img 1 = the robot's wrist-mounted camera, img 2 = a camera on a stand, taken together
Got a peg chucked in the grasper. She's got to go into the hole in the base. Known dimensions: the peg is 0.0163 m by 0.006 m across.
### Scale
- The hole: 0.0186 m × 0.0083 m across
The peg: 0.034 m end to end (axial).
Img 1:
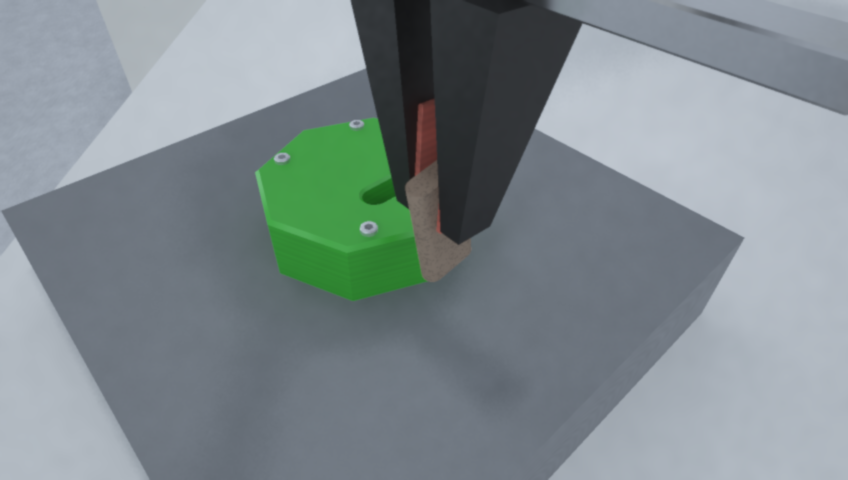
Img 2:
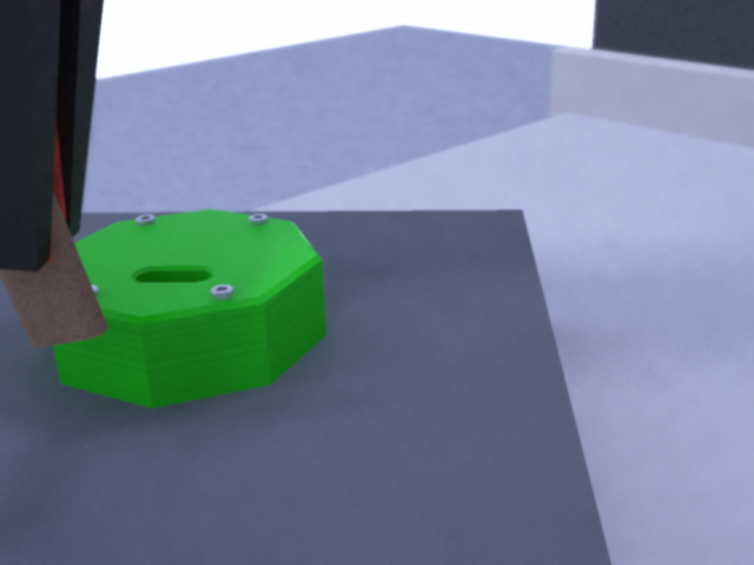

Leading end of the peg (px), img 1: (446, 260)
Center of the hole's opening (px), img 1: (387, 187)
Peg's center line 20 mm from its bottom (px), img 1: (441, 213)
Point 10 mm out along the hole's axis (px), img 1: (386, 162)
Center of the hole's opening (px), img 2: (173, 274)
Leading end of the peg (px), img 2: (70, 335)
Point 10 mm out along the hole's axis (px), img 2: (168, 235)
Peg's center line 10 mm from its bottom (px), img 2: (51, 292)
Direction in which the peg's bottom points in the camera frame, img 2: [0.22, 0.88, 0.43]
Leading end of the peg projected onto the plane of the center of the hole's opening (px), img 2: (72, 349)
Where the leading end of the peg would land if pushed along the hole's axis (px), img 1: (446, 268)

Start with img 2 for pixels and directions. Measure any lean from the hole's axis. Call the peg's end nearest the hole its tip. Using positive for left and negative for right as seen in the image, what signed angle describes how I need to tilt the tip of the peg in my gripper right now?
11°

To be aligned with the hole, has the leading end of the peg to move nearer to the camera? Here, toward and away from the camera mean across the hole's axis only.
No
